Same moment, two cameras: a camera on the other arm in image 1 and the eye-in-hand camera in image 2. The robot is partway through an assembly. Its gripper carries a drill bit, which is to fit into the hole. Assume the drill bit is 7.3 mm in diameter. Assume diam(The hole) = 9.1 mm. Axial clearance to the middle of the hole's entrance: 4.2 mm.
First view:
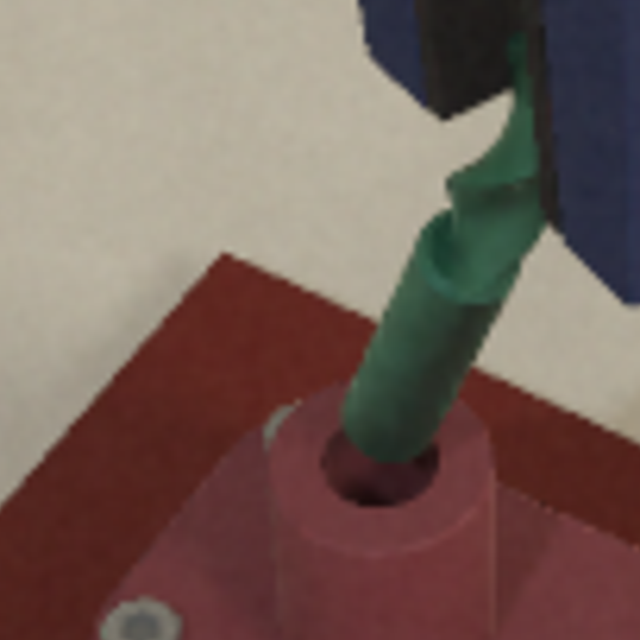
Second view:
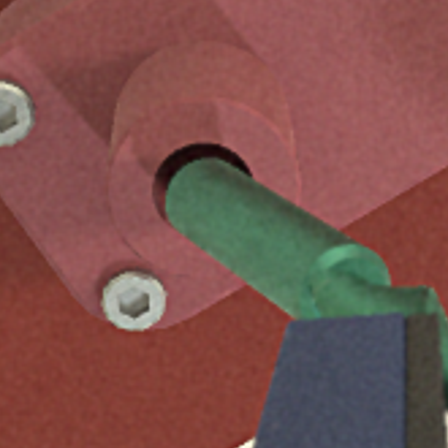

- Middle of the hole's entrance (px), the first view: (380,460)
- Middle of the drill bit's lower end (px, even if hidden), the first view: (387,421)
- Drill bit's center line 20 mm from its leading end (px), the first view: (441,313)
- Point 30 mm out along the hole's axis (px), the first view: (365,190)
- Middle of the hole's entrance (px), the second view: (203,190)
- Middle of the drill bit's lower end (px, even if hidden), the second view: (202,197)
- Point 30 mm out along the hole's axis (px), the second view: (205,323)
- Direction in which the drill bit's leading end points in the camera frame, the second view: [-0.49, -0.22, 0.84]
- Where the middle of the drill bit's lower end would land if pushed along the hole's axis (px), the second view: (202,182)
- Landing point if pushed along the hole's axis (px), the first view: (389,455)

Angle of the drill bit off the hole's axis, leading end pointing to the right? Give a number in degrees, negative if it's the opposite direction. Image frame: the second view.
-20.2

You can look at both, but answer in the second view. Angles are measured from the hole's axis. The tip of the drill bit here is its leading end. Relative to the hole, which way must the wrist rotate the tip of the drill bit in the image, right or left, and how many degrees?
Right, 20.2 degrees

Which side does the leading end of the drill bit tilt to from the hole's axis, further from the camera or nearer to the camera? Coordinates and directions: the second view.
Further

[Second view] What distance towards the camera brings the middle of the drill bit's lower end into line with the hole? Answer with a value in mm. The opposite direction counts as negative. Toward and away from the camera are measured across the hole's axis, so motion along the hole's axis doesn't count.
-0.8

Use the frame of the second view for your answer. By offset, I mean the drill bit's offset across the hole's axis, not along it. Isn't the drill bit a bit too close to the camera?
Yes
